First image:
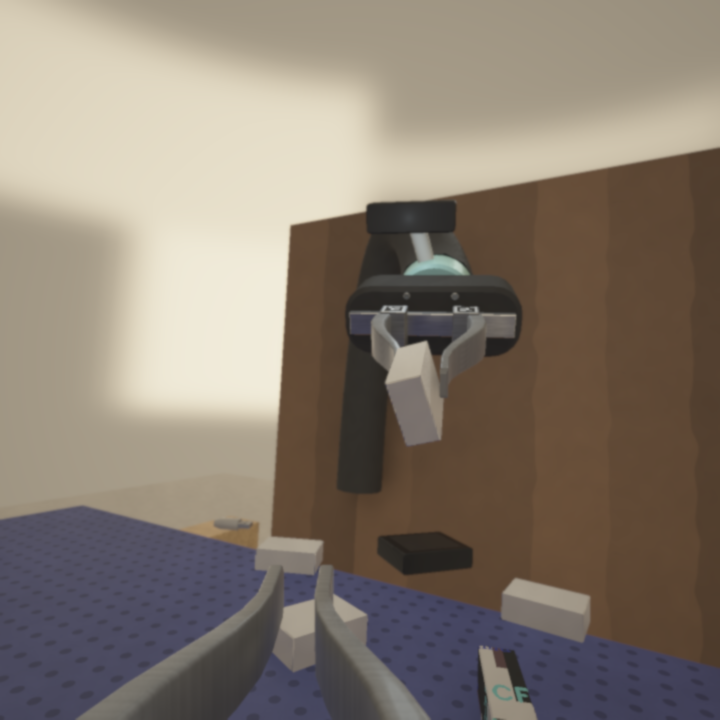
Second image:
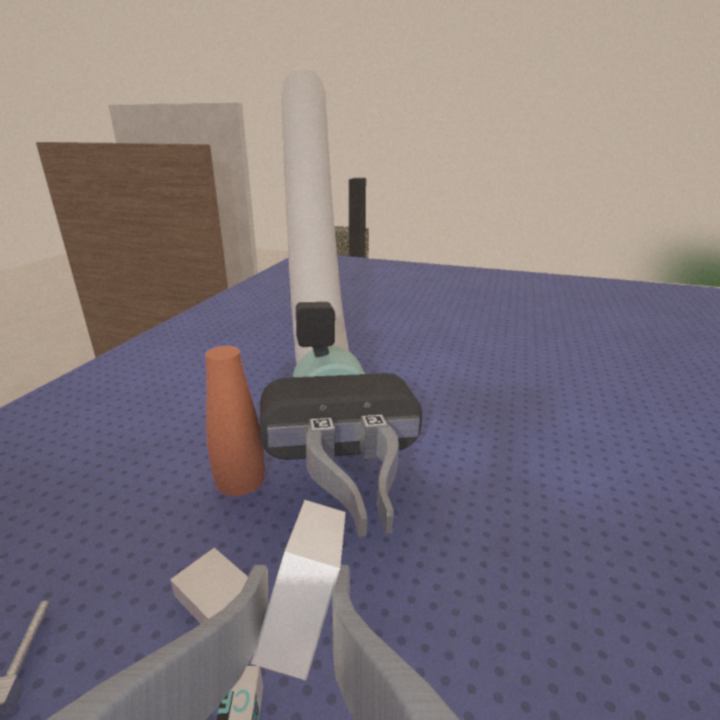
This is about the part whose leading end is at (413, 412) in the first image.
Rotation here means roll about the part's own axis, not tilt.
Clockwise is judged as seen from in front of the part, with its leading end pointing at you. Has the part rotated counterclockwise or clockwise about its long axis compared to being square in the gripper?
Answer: counterclockwise
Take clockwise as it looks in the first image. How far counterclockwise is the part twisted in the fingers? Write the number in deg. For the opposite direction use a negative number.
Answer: 17
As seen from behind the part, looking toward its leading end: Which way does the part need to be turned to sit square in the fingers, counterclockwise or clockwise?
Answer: counterclockwise
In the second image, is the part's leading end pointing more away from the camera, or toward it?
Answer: away
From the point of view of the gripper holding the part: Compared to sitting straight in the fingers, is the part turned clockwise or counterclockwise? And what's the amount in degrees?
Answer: 17° clockwise
